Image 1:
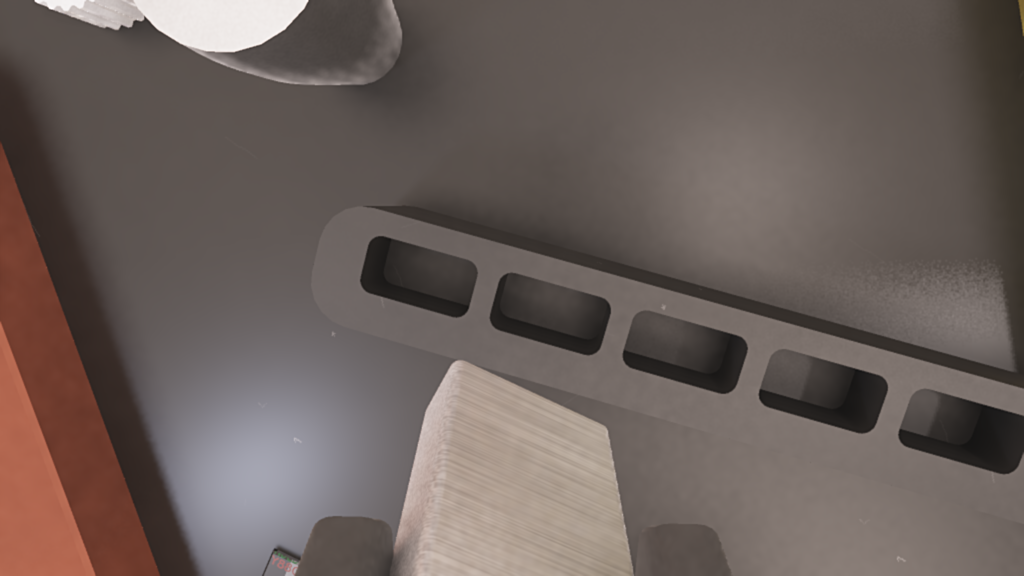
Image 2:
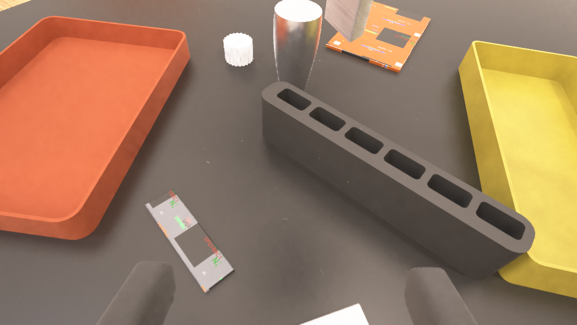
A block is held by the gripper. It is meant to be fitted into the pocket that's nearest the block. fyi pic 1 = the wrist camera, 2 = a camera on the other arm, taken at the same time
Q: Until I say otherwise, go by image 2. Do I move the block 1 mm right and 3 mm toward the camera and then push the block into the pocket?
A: Not yet. That move goes the wrong way. Swing the block's rear end 17° away from the camera, pivoting on its tip. Twist it 13° counterclockwise, as seen from its rear end. Move the block 1 mm right and 3 mm away from the camera. Then guide it straight in.
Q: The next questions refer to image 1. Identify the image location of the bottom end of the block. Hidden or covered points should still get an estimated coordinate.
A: (517, 422)
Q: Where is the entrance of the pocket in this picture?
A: (549, 314)
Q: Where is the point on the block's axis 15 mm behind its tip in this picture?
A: (515, 495)
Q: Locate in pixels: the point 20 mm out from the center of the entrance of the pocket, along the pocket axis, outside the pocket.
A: (544, 328)
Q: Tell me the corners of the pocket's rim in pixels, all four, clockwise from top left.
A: (502, 269), (614, 300), (597, 358), (486, 326)
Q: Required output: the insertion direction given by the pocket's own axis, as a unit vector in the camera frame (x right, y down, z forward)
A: [0.10, -0.11, 0.99]
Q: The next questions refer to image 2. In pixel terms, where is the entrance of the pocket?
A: (327, 118)
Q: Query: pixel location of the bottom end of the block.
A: (343, 26)
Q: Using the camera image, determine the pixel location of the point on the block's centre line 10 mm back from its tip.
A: (346, 11)
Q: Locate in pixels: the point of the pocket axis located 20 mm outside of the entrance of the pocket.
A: (331, 97)
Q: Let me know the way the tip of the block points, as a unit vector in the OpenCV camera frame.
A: [-0.01, 0.38, 0.93]
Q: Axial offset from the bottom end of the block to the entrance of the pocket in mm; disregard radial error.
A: 73 mm
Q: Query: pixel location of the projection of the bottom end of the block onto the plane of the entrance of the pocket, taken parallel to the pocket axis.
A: (324, 121)
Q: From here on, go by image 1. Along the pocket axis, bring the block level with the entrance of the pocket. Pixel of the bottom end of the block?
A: (546, 329)
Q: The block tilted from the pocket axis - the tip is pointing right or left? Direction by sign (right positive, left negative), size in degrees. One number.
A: -5
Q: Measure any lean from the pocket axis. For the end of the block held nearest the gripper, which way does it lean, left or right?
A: right
